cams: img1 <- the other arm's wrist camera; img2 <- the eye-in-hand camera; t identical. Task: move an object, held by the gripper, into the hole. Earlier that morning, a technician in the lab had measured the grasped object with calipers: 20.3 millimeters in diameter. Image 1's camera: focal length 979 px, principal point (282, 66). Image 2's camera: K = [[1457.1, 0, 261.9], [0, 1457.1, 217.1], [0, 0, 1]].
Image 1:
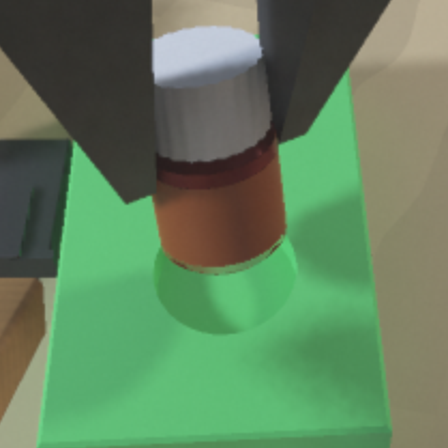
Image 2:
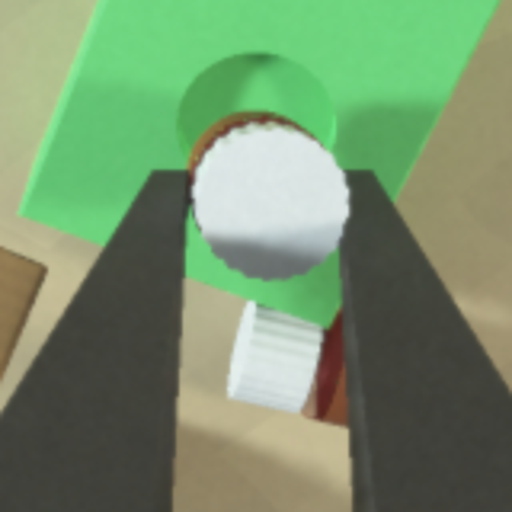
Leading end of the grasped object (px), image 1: (225, 241)
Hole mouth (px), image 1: (225, 268)
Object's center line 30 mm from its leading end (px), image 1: (200, 77)
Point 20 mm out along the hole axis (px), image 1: (217, 201)
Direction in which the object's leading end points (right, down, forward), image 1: [0.09, 0.88, 0.46]
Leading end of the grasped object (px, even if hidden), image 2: (253, 177)
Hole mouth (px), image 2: (256, 127)
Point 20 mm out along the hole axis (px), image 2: (255, 184)
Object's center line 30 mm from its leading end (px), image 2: (270, 202)
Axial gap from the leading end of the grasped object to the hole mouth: 12.4 mm
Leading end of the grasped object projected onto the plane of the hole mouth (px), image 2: (254, 142)
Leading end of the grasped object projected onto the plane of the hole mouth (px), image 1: (229, 281)
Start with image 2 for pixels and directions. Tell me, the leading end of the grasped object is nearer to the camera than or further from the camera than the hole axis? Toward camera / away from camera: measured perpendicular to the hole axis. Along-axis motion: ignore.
Further
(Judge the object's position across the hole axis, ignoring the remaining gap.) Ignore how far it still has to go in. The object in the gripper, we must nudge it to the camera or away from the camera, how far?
To the camera, 2.6 mm.
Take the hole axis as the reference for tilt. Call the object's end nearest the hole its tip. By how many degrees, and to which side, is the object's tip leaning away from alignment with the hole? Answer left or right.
4 degrees, left
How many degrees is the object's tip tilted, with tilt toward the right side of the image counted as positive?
-4°
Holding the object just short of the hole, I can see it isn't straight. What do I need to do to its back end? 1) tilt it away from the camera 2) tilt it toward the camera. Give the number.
1
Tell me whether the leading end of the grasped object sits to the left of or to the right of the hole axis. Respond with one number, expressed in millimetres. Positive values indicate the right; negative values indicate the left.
-0.3
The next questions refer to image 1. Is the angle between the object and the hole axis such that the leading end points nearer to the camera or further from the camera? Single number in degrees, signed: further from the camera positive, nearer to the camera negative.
-20
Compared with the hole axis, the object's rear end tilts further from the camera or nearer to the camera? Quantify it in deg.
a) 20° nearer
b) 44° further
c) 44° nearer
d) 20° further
d
